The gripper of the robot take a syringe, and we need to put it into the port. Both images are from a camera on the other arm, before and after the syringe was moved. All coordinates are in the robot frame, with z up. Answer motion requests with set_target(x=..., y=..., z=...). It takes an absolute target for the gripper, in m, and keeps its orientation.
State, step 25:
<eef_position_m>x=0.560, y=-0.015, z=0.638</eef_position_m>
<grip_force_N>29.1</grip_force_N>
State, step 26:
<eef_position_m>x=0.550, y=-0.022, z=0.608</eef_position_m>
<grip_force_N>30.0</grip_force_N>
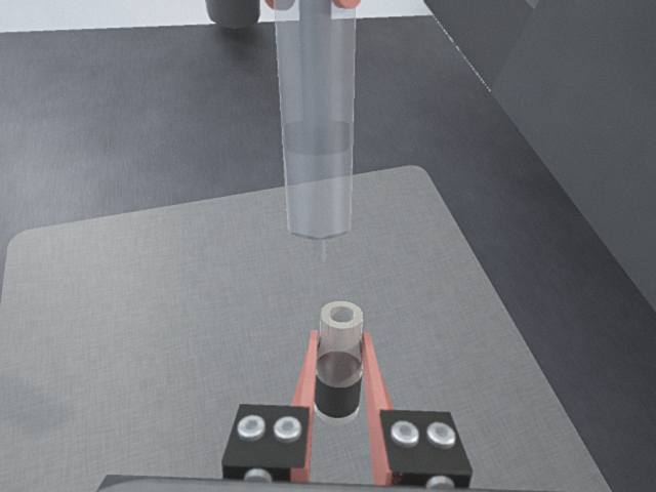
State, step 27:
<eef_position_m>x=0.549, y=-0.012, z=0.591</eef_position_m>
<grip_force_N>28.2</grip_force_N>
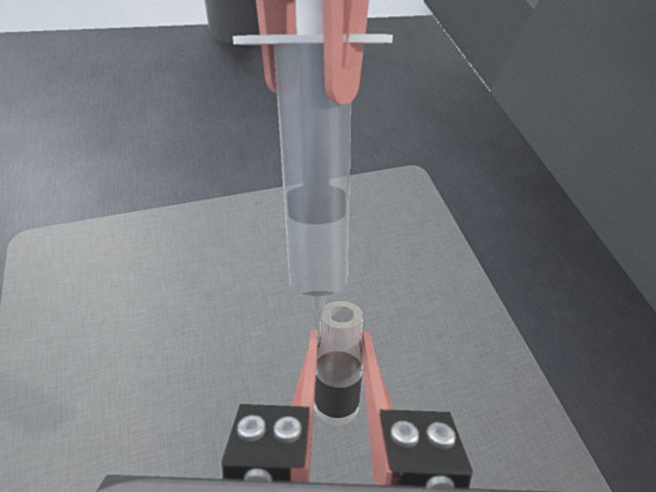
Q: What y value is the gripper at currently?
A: -0.012 m
